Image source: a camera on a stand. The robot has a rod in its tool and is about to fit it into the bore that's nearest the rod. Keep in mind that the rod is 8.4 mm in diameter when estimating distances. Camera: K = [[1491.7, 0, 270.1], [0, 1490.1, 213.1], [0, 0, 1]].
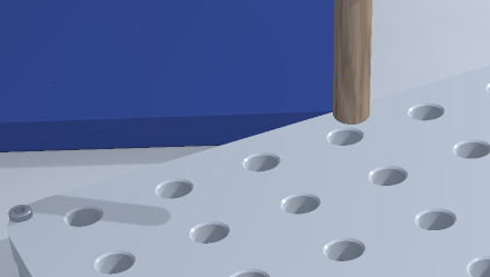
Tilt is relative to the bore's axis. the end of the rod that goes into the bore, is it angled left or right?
left
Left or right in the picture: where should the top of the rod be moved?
Left
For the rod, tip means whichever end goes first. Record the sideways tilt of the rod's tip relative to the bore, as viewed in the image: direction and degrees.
Left, 4°
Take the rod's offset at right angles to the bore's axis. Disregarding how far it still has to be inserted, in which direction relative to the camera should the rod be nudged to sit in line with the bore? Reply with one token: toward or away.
away
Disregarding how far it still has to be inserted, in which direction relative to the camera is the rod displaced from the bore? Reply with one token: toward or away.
toward
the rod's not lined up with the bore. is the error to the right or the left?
to the right
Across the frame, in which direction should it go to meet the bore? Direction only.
left
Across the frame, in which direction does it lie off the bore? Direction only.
right
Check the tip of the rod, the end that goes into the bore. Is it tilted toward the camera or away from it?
Away from it
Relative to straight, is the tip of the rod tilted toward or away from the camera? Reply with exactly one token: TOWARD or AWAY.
AWAY
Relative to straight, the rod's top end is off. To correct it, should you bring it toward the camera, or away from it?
away
